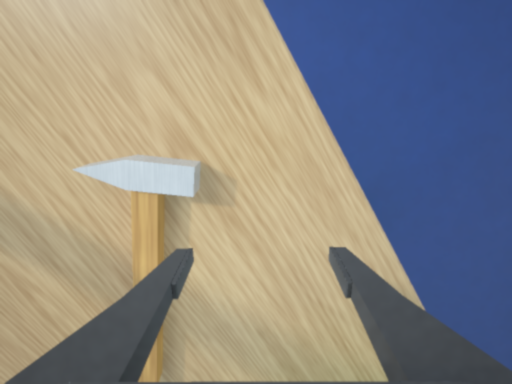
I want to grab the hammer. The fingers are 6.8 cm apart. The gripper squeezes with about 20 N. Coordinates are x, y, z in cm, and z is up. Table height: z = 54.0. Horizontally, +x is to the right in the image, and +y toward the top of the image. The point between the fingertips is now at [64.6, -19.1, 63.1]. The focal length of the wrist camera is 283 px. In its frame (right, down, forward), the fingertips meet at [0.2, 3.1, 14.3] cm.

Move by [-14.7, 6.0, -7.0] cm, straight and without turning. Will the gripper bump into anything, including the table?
No.

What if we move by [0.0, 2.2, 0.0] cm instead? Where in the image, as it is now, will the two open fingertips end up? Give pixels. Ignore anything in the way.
[190, 213] and [331, 211]

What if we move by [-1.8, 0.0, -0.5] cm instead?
[161, 249] and [291, 248]

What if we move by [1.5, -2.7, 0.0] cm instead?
[225, 299] and [354, 298]

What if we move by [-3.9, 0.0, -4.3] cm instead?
[149, 220] and [253, 219]

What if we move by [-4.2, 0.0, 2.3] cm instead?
[84, 280] and [242, 279]

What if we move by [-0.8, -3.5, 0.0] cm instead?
[184, 311] and [309, 311]

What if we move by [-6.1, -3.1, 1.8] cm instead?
[63, 330] and [204, 329]

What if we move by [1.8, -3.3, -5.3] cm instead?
[237, 258] and [332, 257]
